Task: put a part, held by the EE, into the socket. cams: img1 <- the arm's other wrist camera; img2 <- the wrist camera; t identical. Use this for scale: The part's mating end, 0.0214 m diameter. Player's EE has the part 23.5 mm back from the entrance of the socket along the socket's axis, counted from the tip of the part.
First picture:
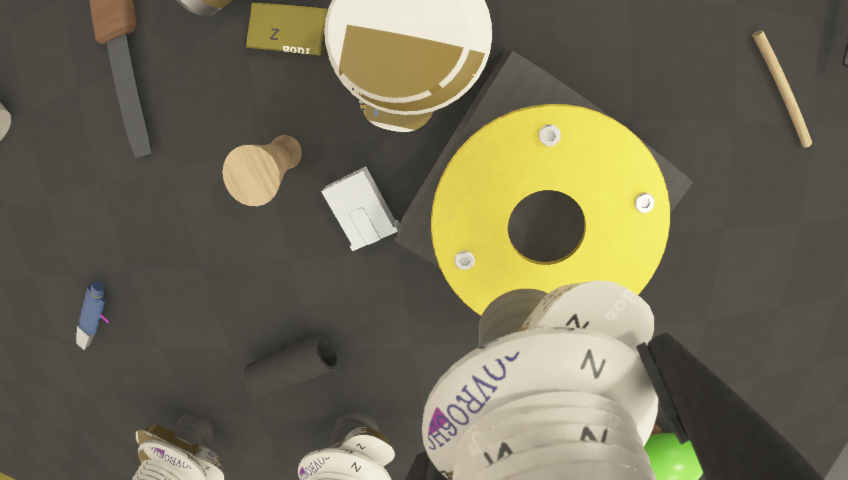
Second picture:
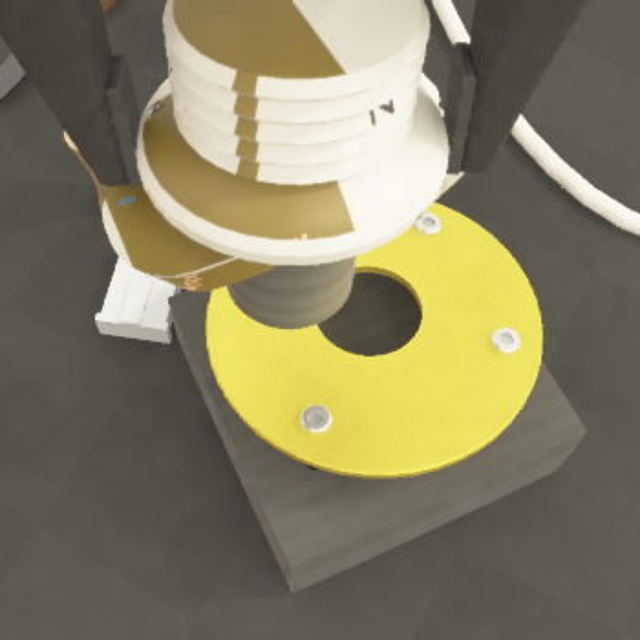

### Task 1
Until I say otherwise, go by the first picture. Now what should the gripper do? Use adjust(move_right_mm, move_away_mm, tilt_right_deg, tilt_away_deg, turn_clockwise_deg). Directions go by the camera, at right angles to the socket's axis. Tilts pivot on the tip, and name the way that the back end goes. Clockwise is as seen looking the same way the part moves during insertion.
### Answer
adjust(11.0, -13.6, -3, -1, 0)

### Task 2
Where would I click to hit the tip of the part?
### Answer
(522, 326)

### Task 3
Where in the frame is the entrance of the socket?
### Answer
(547, 228)

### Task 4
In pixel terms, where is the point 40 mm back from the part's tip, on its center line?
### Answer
(546, 453)

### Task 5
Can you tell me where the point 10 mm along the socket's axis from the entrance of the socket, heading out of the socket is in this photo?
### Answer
(552, 242)

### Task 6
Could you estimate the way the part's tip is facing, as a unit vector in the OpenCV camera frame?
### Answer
[0.08, -0.38, 0.92]

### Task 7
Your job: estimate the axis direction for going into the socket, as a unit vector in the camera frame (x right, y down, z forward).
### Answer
[0.13, -0.38, 0.92]

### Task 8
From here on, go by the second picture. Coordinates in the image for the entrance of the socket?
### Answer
(368, 309)

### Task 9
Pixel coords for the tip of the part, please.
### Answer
(289, 278)

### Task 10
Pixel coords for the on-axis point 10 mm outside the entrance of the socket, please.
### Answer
(371, 280)

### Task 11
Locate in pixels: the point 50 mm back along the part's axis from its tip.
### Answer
(295, 47)

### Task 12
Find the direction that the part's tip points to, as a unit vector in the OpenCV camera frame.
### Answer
[-0.06, 0.39, 0.92]

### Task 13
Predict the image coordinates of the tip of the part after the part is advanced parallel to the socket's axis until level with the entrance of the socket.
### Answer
(292, 350)

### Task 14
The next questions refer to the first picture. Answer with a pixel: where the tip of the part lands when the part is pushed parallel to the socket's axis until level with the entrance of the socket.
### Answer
(517, 281)

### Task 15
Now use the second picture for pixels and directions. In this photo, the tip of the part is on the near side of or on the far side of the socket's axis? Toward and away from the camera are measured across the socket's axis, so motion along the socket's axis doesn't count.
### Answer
near side
